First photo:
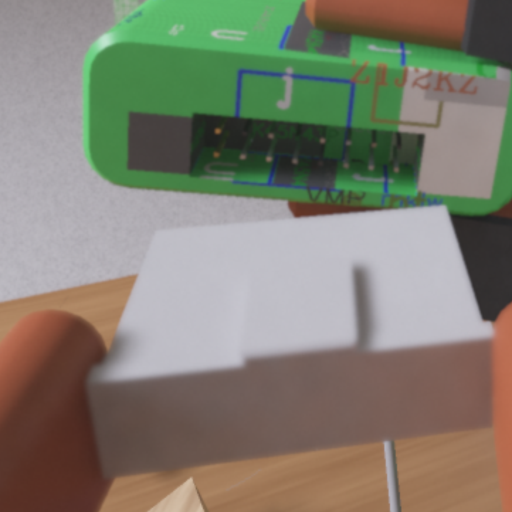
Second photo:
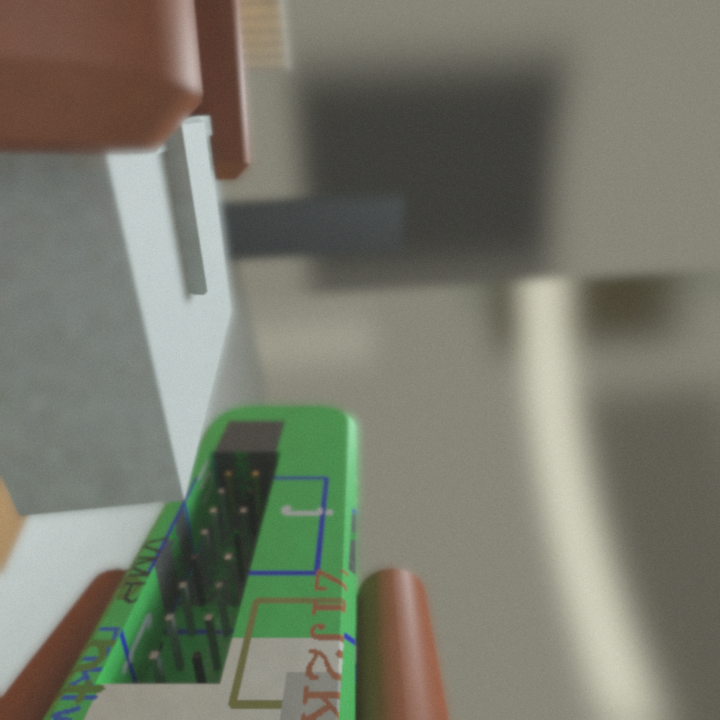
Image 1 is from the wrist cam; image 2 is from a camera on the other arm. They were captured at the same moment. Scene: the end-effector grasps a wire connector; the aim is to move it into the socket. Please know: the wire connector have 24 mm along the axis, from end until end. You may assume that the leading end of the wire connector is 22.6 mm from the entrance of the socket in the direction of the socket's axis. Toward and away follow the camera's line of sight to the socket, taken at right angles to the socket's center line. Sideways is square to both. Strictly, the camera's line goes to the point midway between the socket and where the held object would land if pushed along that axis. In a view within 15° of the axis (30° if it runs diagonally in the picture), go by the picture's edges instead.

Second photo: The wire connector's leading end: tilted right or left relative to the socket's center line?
Right

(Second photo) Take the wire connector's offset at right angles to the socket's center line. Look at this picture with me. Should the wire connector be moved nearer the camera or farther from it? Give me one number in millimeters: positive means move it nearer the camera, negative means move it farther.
-1.2 mm

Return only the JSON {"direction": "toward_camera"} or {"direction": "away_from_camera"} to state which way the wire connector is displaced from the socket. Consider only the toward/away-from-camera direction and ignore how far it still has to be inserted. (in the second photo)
{"direction": "toward_camera"}

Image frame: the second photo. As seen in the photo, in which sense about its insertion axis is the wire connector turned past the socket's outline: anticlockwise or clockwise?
anticlockwise

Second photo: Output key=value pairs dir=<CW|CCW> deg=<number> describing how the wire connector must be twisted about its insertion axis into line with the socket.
dir=CW deg=8

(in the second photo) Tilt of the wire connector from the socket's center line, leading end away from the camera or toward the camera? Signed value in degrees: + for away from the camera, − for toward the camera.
4

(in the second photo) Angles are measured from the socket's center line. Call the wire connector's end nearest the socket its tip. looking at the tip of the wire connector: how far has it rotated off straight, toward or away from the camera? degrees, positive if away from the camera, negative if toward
+4°

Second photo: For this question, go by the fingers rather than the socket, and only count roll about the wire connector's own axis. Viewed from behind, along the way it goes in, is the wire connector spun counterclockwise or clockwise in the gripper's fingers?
clockwise
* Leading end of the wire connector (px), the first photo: (307, 252)
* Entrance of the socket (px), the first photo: (307, 155)
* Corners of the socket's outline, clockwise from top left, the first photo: (192, 112), (425, 133), (416, 195), (189, 177)
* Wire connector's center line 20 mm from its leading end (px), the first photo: (303, 372)
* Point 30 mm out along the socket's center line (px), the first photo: (284, 274)
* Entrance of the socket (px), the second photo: (214, 535)
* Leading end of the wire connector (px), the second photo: (162, 381)
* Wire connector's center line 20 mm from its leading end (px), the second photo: (116, 175)
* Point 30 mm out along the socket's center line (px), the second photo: (179, 306)
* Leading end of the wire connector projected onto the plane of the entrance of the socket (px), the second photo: (192, 548)
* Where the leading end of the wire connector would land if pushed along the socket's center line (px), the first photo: (320, 167)

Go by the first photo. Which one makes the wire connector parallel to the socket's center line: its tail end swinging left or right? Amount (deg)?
Left, 4°

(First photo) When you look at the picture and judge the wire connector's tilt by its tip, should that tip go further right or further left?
The tip should go further right.
